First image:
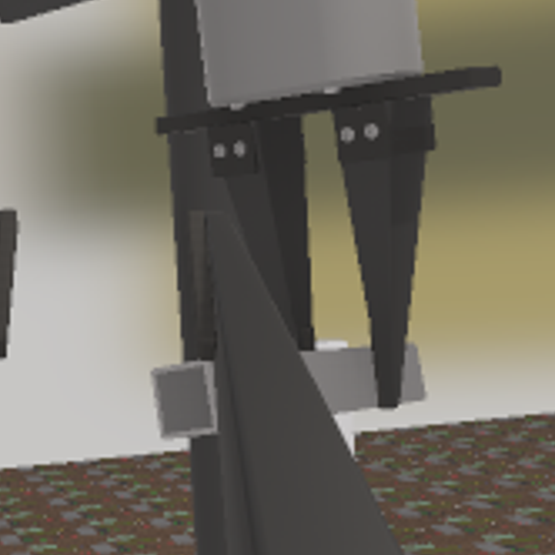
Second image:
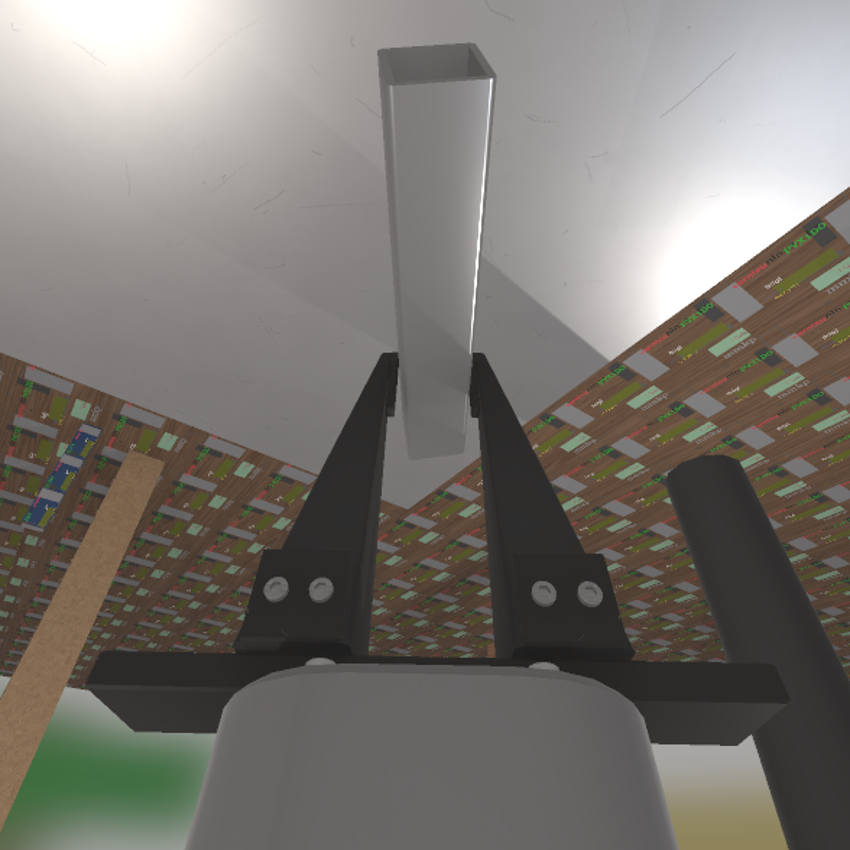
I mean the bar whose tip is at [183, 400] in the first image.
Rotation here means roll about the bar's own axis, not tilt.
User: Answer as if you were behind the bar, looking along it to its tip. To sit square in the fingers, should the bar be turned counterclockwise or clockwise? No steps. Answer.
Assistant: counterclockwise

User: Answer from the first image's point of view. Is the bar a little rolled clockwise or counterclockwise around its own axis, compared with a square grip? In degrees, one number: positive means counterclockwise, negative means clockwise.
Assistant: 9

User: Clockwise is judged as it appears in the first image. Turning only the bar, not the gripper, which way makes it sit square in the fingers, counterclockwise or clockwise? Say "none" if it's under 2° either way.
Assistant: clockwise

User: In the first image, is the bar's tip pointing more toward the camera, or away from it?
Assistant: toward

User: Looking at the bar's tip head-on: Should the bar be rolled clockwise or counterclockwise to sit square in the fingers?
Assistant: clockwise
